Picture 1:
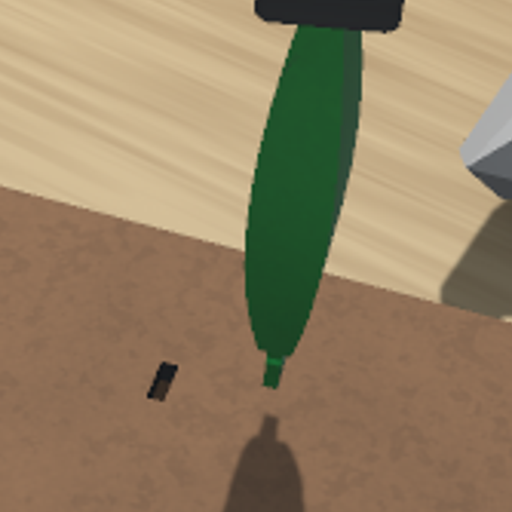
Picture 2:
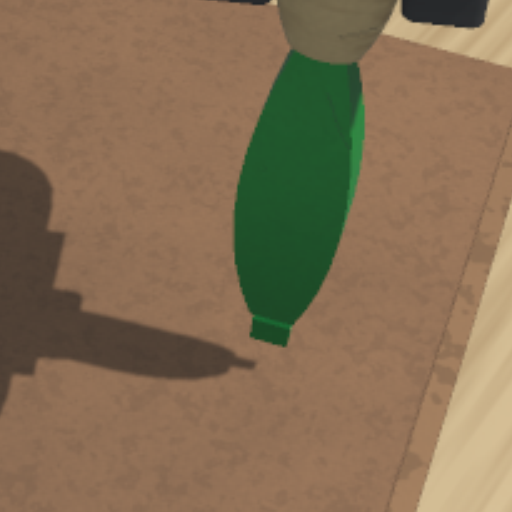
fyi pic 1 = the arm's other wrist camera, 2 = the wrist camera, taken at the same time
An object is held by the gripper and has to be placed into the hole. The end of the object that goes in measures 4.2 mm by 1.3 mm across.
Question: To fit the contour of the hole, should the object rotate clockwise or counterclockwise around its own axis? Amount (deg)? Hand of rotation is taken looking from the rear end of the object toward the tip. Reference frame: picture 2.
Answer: 3 degrees clockwise
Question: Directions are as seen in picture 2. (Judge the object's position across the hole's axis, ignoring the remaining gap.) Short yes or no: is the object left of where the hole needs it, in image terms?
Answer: Yes
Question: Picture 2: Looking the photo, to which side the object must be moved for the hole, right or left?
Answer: Right
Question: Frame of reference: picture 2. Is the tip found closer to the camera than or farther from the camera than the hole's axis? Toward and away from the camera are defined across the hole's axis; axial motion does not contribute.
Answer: Closer
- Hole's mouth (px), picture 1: (162, 381)
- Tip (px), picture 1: (274, 371)
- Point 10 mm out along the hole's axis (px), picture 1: (167, 308)
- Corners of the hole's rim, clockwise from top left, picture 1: (161, 361), (178, 366), (163, 402), (145, 397)
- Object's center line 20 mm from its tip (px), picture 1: (298, 206)
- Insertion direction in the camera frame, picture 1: [-0.09, 0.65, 0.76]
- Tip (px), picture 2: (269, 338)
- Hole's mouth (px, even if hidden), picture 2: (286, 301)
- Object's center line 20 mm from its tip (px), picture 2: (293, 210)
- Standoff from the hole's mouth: 4.7 mm
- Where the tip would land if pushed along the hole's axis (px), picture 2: (266, 365)
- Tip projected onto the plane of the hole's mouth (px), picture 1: (270, 405)
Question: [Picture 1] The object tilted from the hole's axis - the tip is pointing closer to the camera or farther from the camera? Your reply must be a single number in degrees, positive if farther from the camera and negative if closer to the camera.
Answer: -3
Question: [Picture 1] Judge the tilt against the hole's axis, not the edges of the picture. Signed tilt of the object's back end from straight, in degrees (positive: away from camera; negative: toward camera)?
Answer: +3°
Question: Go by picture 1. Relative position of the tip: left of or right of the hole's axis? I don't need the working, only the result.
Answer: Right
